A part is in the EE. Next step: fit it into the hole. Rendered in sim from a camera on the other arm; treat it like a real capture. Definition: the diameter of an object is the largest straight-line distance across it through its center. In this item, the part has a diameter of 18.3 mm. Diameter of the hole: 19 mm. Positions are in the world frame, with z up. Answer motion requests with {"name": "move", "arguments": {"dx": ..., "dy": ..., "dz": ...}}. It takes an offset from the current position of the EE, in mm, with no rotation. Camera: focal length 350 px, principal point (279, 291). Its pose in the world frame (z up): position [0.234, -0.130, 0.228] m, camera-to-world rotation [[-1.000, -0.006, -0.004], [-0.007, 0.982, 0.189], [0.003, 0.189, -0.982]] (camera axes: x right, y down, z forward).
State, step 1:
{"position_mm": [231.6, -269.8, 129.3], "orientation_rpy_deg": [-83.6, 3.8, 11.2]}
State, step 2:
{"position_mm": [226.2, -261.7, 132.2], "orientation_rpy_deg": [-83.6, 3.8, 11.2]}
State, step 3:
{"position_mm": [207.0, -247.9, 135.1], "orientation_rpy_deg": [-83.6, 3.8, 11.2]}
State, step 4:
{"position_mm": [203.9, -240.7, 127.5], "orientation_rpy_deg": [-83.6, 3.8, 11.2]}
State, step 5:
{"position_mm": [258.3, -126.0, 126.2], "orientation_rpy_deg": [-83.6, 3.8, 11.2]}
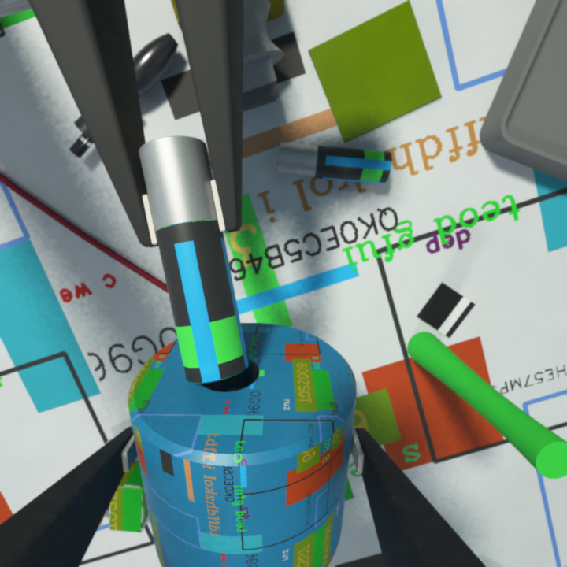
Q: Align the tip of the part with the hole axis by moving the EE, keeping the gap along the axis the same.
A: {"name": "move", "arguments": {"dx": -2.4, "dy": -0.9, "dz": -4.5}}
